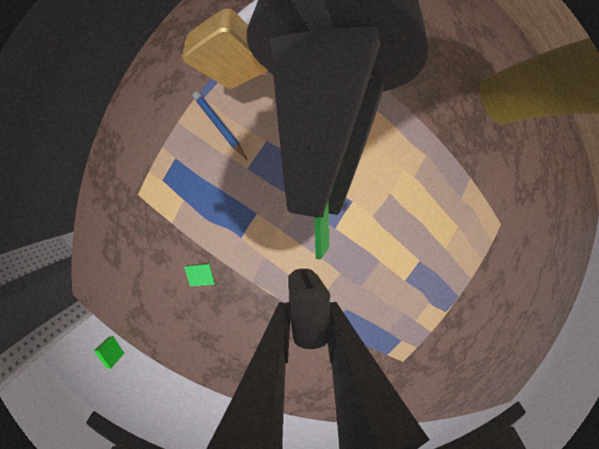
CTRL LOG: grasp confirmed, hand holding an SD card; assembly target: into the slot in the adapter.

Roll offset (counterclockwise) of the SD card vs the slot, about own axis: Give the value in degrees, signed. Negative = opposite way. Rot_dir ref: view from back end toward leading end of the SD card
-21
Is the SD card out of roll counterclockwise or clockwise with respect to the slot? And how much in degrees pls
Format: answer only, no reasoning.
21° clockwise
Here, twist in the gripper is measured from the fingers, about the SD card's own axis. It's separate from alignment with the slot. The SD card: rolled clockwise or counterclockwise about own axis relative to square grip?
counterclockwise
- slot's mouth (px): (305, 278)
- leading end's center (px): (323, 252)
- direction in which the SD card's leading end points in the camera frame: [0.04, 1.00, 0.06]
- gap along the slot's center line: 10.1 mm
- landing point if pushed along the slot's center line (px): (323, 276)
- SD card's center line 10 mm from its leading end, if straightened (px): (323, 227)
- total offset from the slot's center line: 7.4 mm
